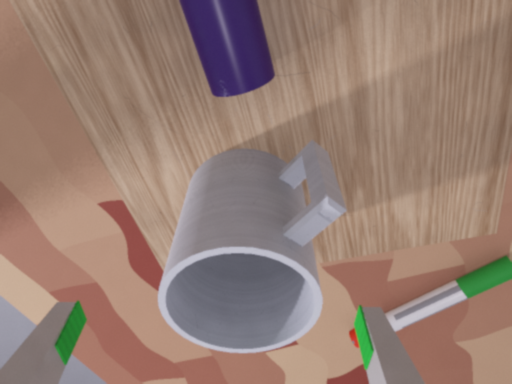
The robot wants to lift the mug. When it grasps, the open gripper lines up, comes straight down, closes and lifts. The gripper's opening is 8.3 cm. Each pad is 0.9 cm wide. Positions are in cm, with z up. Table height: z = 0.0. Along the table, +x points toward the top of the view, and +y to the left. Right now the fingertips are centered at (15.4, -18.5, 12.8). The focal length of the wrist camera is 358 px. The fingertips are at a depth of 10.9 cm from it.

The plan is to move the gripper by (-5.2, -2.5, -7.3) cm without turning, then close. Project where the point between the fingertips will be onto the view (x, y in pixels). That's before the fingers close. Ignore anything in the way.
(282, 260)

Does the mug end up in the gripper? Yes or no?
Yes
